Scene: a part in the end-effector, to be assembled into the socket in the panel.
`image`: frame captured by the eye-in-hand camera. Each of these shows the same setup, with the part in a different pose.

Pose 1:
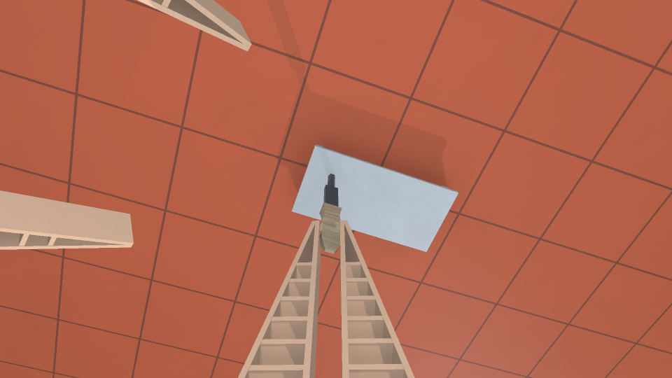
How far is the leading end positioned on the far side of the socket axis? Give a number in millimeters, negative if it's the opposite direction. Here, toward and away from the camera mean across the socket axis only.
0.1
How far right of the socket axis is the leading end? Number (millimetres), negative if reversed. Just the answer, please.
0.0
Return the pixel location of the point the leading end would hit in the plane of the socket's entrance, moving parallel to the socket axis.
[331, 177]
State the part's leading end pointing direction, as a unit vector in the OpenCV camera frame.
[0.00, -0.47, 0.88]

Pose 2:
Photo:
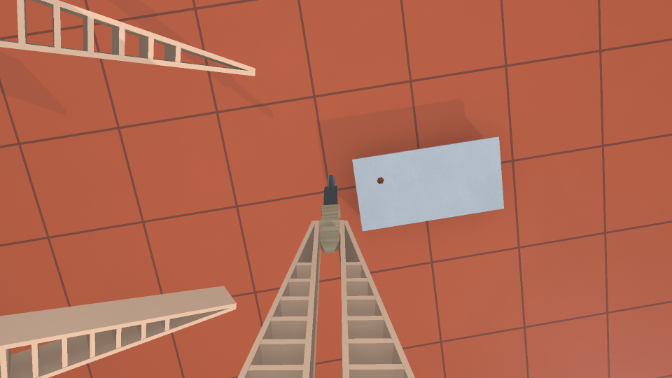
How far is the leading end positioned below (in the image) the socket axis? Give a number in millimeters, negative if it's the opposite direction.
-3.2
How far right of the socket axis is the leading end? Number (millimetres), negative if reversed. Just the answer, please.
-25.7
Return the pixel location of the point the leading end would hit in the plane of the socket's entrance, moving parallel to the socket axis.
[330, 175]
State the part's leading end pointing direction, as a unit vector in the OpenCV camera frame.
[0.00, -0.46, 0.89]

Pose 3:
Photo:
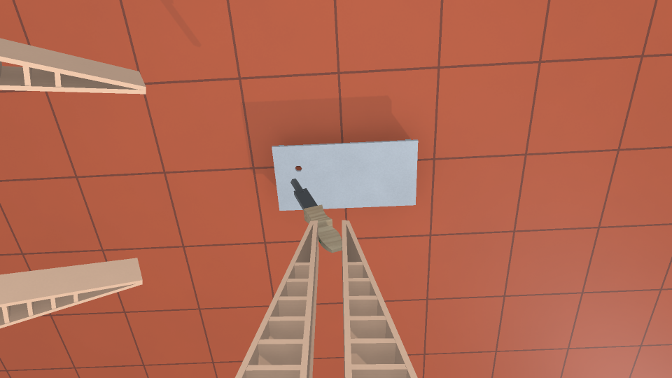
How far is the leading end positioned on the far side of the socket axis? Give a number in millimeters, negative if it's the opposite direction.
-2.9
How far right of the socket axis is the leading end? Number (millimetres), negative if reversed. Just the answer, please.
-1.1
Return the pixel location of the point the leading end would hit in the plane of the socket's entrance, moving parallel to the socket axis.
[297, 163]
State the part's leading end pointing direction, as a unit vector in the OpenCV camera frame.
[-0.34, -0.43, 0.84]

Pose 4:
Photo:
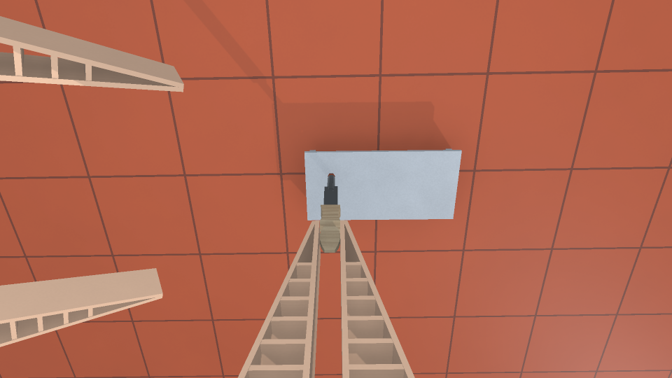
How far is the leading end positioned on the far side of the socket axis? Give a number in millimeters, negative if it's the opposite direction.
0.0
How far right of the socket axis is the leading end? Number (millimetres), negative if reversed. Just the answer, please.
0.0
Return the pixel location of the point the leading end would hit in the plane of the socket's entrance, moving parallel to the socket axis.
[331, 176]
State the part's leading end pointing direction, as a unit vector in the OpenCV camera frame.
[0.00, -0.46, 0.89]

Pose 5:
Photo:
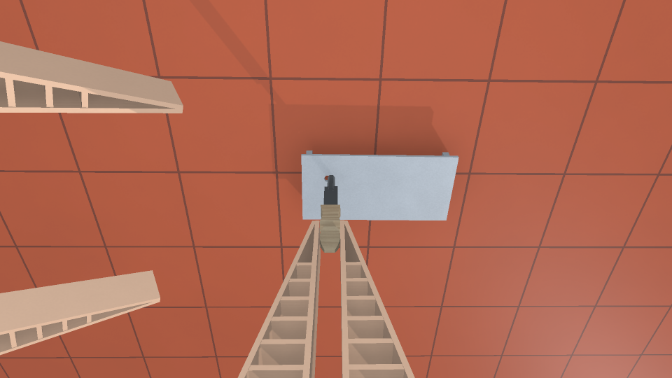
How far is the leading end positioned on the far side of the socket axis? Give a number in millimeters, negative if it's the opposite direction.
-0.8
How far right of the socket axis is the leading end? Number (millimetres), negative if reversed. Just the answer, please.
1.8
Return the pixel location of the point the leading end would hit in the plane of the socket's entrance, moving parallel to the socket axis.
[331, 177]
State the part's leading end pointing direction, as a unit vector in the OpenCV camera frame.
[0.00, -0.46, 0.89]
